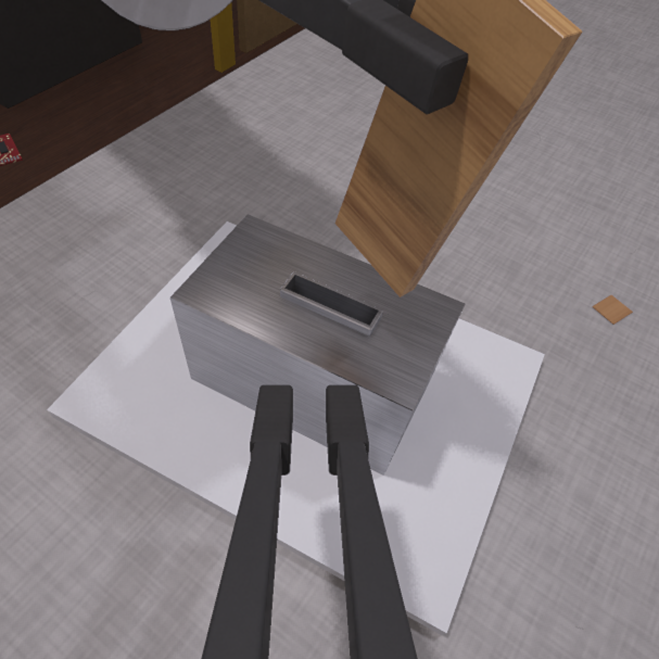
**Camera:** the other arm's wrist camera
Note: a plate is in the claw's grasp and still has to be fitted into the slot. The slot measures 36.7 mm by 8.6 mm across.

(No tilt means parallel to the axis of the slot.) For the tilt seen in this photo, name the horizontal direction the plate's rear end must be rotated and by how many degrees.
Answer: Left, 10.4°
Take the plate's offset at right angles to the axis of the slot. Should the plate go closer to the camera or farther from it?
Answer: Farther
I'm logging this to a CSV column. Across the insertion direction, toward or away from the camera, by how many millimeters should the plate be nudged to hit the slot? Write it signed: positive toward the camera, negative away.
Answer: -4
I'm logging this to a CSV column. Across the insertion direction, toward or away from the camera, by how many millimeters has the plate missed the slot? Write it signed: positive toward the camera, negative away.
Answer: 4
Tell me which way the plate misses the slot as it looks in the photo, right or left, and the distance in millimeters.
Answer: Right, 12 millimeters
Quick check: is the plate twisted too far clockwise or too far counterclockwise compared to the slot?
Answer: clockwise
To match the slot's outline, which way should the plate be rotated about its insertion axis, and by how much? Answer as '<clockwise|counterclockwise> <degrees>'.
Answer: counterclockwise 23.4
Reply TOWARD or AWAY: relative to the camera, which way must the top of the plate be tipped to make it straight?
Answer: AWAY
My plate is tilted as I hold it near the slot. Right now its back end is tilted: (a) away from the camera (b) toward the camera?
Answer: b
